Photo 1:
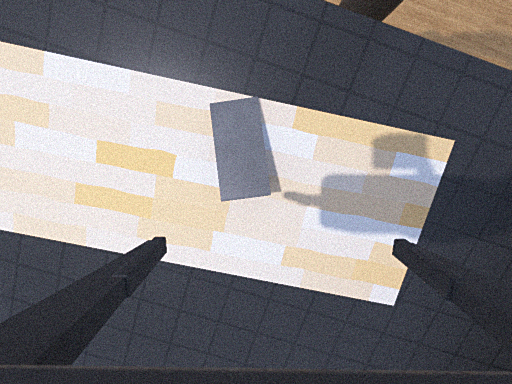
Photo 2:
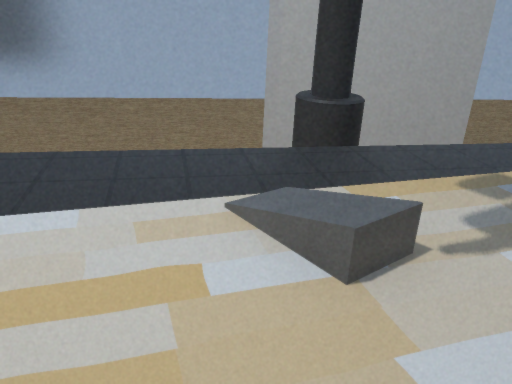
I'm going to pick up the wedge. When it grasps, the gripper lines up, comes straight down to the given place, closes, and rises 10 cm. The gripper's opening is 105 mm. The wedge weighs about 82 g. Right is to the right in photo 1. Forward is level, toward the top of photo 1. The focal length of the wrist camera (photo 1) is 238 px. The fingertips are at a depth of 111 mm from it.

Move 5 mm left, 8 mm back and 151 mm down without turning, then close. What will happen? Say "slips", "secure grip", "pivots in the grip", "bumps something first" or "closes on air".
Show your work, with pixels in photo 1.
Open fingertips: (214, 193) and (310, 193)
Their height above the table: 18 mm
Way in: clear.
The fingers overlap it by 12 mm from their tips.
They meet a corner or a slope.
That's too steep for friction to hold.
Answer: slips

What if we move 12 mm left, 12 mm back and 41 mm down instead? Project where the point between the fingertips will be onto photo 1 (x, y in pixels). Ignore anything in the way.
(254, 236)

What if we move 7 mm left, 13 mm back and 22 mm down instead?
(262, 250)

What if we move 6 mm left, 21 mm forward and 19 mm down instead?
(266, 194)

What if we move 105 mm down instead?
(269, 195)
